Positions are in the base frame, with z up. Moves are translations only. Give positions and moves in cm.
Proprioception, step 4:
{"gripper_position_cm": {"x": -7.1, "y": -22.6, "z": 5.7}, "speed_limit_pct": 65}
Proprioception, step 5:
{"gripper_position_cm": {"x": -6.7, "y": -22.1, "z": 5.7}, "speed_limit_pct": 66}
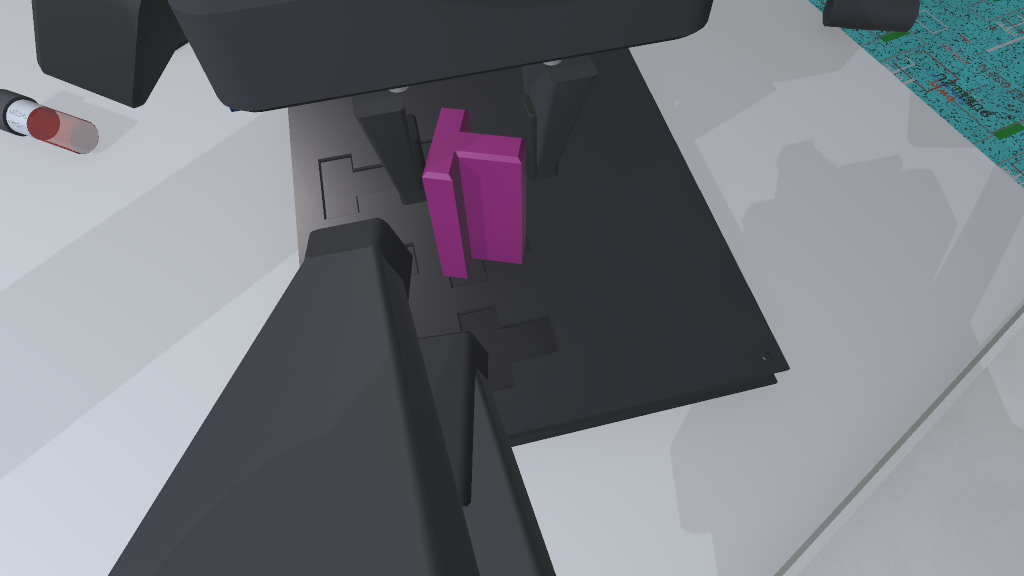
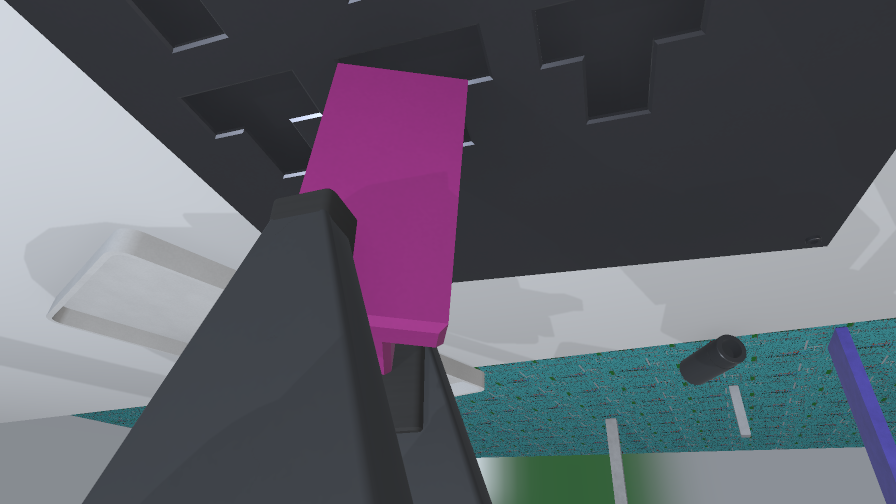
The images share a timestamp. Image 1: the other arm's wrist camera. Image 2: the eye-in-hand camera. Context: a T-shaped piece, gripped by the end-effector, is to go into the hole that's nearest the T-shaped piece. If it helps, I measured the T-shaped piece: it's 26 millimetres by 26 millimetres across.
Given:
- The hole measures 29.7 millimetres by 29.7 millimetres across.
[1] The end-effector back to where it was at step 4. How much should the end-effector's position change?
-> {"x": -0.4, "y": -0.5, "z": 0.0}
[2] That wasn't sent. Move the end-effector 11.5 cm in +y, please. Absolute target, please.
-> {"x": -6.7, "y": -10.6, "z": 5.7}
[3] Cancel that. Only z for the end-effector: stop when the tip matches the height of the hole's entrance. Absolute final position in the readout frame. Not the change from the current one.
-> {"x": -6.7, "y": -22.1, "z": 5.3}
